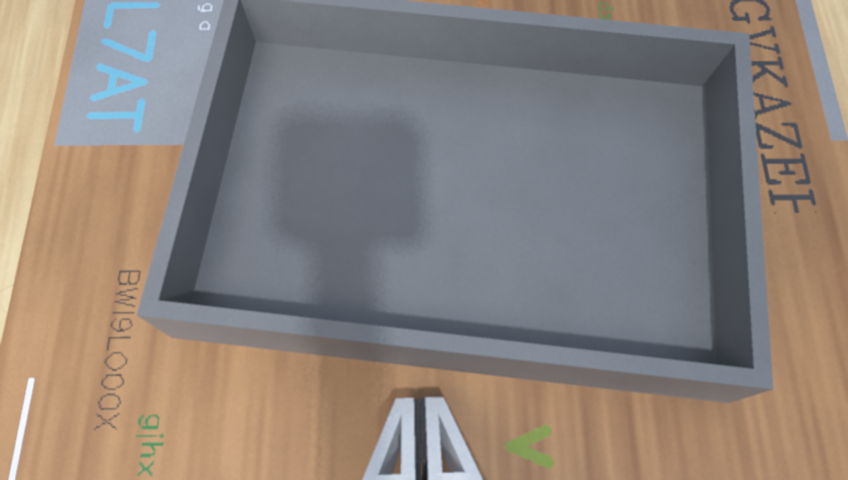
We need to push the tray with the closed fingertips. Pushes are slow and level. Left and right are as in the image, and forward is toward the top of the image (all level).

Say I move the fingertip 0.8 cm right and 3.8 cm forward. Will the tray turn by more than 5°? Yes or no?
No
